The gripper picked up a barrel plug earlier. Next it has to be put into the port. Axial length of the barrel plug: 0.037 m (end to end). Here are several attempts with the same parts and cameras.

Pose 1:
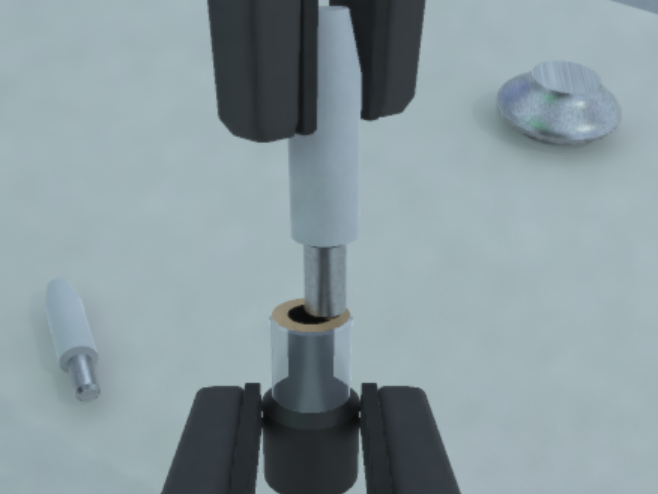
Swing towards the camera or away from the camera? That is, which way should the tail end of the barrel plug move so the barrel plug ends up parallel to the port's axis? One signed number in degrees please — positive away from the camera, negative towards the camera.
0

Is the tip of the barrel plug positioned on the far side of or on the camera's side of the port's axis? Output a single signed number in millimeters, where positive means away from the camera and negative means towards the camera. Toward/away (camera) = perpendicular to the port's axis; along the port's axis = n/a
0
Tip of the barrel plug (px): (325, 313)
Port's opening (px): (310, 314)

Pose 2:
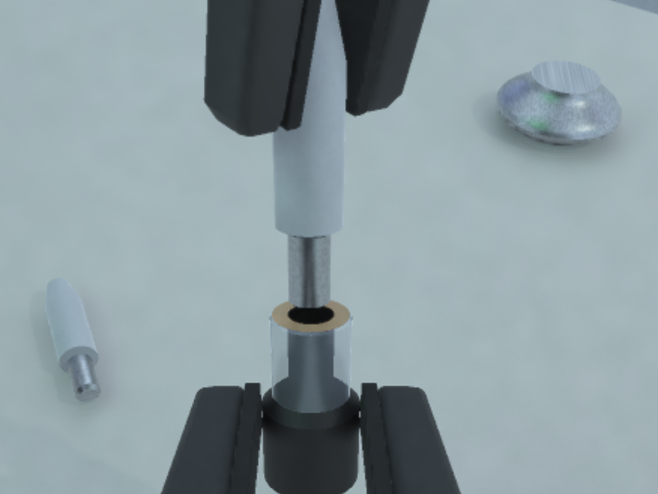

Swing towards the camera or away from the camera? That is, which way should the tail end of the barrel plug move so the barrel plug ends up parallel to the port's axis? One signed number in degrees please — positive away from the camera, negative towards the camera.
0

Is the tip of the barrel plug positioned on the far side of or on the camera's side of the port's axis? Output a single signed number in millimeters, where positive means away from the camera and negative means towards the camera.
0
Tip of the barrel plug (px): (309, 304)
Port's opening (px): (310, 314)

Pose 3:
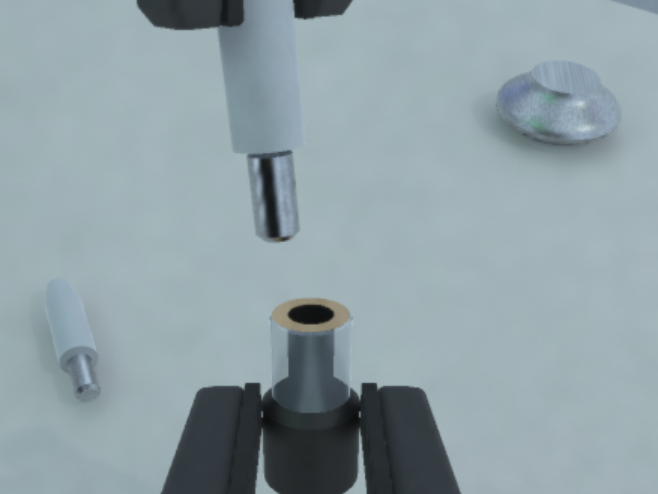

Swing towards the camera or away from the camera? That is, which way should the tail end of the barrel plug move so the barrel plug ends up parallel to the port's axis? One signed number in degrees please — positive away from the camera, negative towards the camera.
-5

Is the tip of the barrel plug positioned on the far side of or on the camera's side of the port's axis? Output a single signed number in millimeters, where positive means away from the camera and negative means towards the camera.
-2
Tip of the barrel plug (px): (278, 238)
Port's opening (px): (310, 314)

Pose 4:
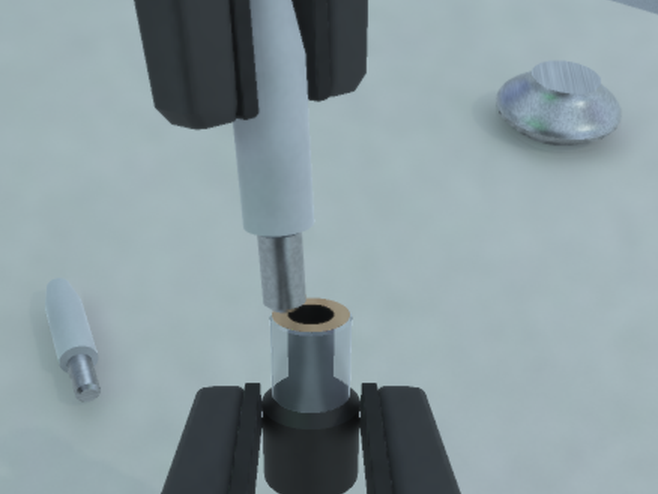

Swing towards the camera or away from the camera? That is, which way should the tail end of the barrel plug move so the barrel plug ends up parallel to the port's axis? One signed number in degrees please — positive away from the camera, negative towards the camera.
0

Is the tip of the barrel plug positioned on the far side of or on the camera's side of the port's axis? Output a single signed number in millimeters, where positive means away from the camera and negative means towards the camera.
-3
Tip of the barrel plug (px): (285, 306)
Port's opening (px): (310, 314)

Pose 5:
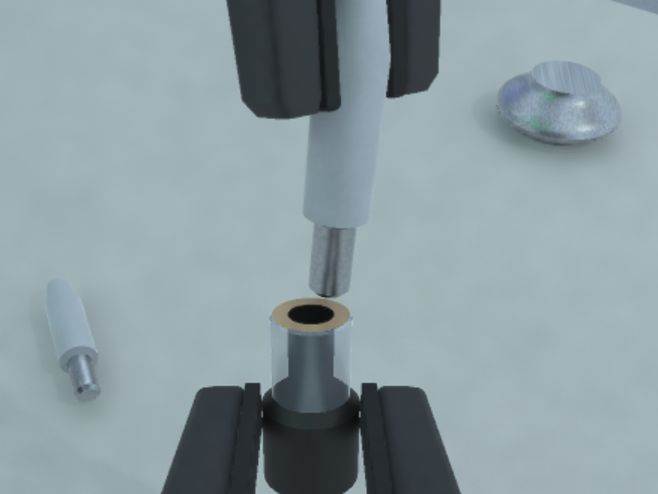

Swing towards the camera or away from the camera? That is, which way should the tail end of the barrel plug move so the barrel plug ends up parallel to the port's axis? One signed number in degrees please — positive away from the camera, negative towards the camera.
4

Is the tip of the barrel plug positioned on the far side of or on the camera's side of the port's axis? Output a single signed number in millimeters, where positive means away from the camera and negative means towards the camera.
2
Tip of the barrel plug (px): (328, 291)
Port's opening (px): (310, 314)

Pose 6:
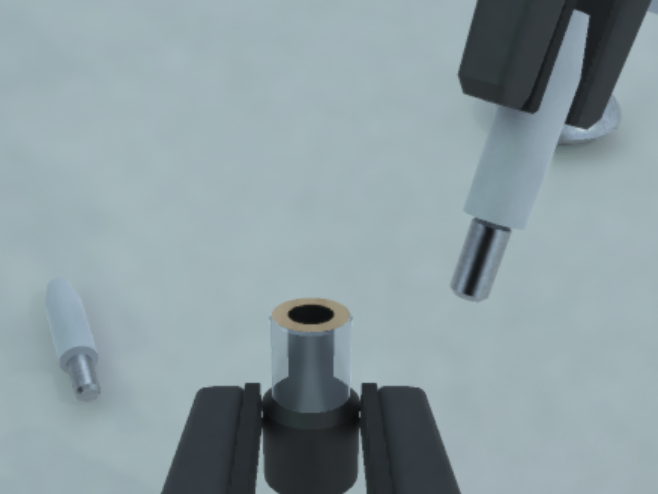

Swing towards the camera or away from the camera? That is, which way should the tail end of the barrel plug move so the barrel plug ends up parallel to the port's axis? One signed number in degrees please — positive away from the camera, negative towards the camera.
-10

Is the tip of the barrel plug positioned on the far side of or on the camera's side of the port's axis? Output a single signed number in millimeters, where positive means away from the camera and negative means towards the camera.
6
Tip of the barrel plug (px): (467, 296)
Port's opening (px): (310, 314)

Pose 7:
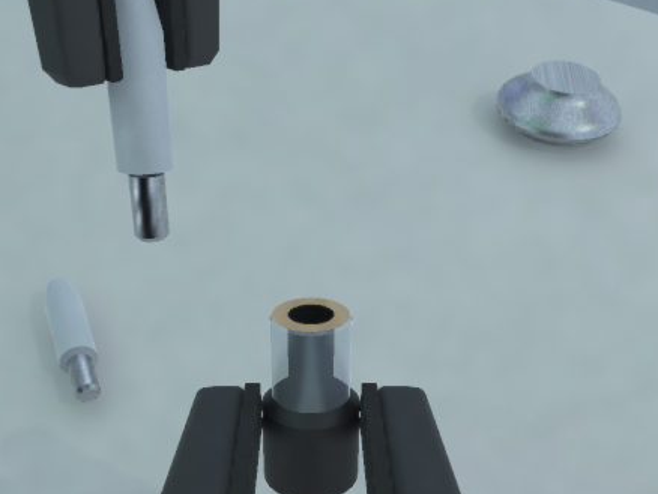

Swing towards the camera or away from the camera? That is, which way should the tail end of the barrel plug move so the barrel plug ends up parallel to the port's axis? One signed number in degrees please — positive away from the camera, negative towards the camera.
-4

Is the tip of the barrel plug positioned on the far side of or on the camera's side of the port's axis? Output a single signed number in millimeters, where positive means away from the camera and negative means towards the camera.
26
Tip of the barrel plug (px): (152, 238)
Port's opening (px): (310, 314)

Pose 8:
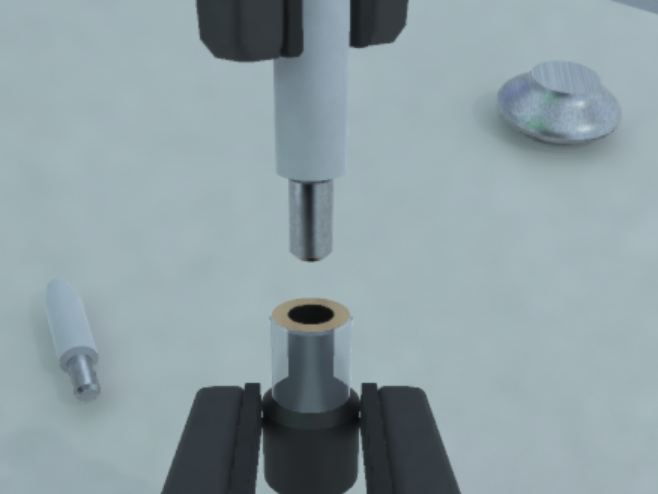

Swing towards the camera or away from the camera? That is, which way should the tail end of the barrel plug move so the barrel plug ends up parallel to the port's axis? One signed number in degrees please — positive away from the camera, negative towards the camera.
0

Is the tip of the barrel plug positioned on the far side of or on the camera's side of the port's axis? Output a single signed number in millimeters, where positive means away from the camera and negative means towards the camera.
0
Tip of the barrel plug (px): (310, 256)
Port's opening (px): (310, 314)
